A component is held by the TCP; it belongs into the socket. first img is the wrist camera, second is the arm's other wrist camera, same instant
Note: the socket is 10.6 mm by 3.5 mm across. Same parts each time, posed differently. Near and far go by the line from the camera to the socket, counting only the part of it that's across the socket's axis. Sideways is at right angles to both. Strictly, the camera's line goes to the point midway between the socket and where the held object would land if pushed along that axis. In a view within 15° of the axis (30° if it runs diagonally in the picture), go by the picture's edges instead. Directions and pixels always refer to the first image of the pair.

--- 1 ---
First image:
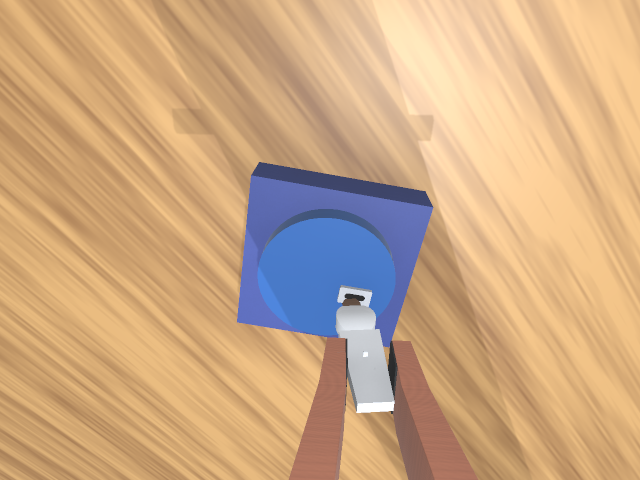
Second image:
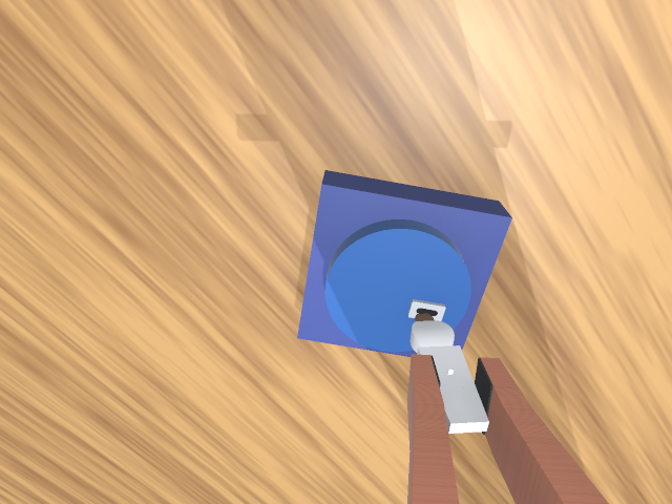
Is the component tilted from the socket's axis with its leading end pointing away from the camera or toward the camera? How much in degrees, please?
Toward, 2.2°
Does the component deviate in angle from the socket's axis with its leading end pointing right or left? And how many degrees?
Left, 7.2°
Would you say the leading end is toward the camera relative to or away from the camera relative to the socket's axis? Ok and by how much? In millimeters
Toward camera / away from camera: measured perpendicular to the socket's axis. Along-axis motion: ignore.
Away, 1.2 mm
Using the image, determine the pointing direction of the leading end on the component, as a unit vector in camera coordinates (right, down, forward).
[-0.08, -0.48, 0.87]

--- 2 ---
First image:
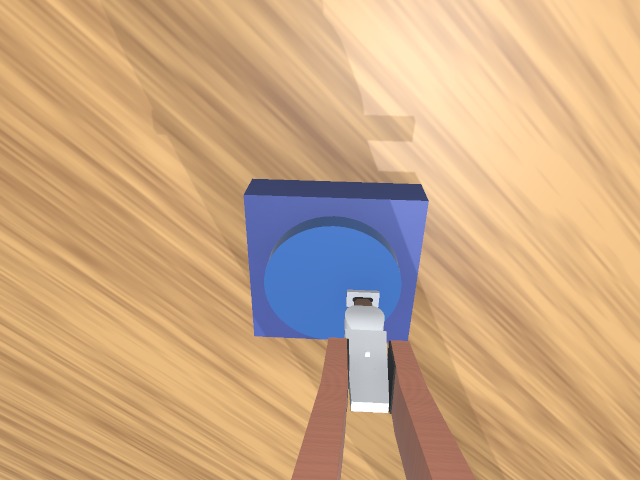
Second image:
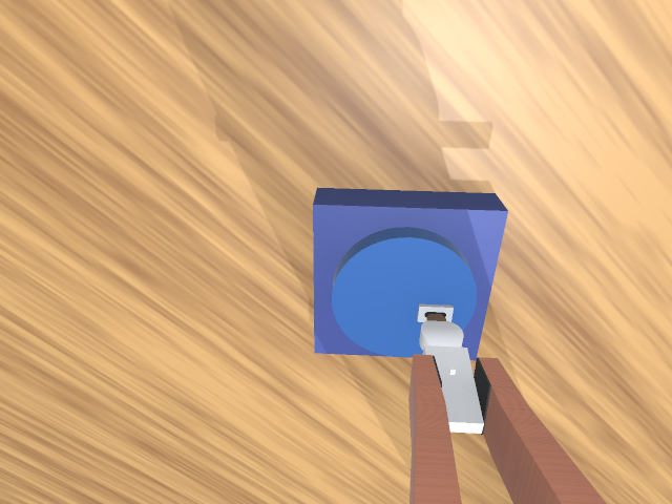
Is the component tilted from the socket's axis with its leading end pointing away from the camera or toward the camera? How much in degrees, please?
0.0°
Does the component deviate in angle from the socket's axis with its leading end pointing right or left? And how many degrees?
0.0°
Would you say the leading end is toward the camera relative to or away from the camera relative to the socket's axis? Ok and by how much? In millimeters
0.0 mm
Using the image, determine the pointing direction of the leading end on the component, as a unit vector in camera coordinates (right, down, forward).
[0.05, -0.48, 0.88]

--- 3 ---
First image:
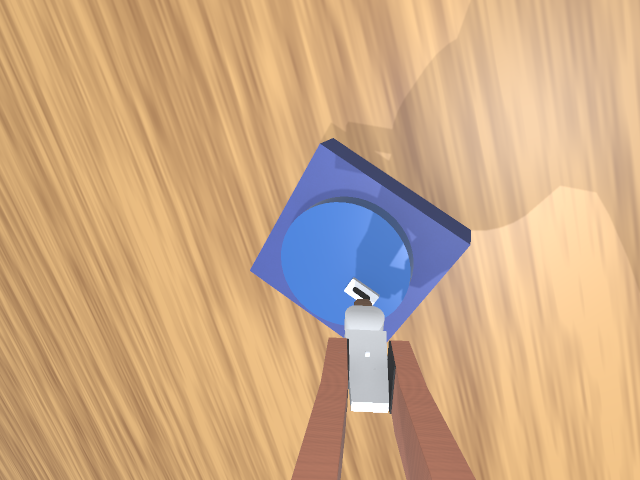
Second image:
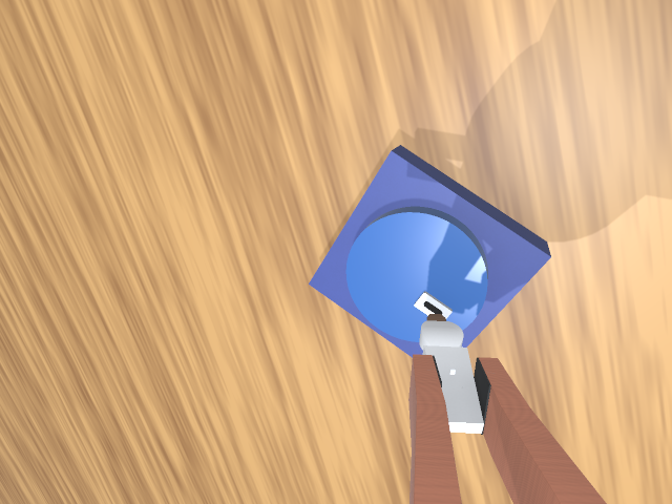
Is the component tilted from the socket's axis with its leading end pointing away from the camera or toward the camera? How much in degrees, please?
Toward, 0.8°
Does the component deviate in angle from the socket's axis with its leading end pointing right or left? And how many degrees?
Left, 17.8°
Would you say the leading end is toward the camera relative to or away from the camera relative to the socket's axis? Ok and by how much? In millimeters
Away, 0.4 mm
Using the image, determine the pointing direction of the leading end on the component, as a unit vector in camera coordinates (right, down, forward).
[0.05, -0.48, 0.88]

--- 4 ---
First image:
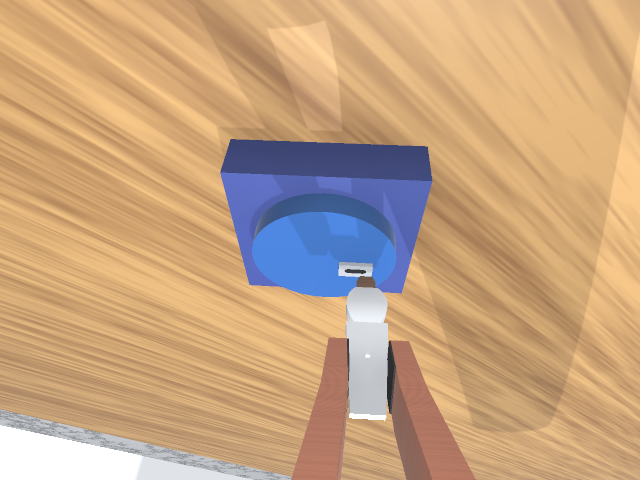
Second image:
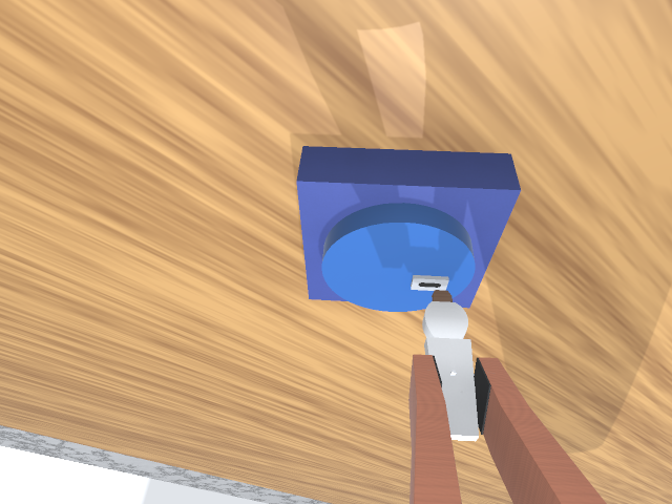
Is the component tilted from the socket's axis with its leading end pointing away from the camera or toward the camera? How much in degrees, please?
Away, 2.9°
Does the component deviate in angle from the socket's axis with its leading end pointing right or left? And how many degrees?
Left, 0.6°
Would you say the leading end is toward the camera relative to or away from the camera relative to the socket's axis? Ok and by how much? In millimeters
Away, 0.5 mm
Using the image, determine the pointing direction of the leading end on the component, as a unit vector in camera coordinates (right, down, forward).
[0.06, -0.75, 0.66]

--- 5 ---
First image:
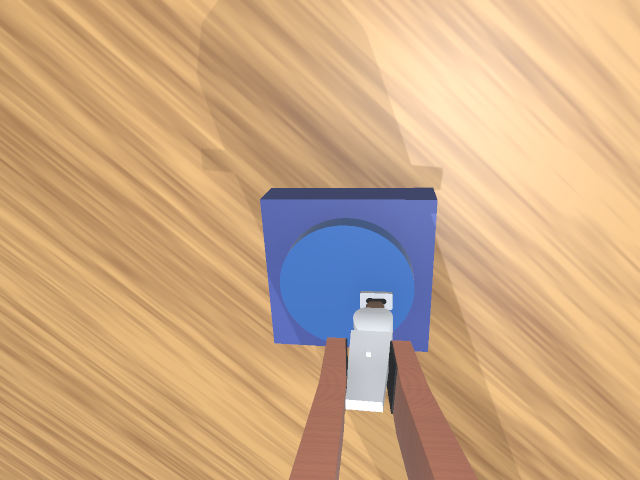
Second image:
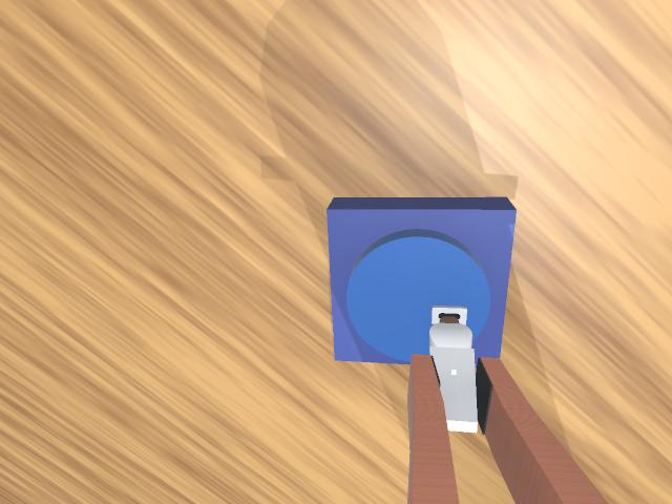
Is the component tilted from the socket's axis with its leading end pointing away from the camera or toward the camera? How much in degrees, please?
Toward, 4.7°
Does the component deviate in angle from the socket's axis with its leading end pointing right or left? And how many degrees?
Right, 1.7°
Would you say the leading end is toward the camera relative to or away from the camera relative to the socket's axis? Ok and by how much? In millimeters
0.0 mm
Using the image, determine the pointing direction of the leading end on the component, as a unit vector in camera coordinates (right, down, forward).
[0.18, -0.45, 0.88]
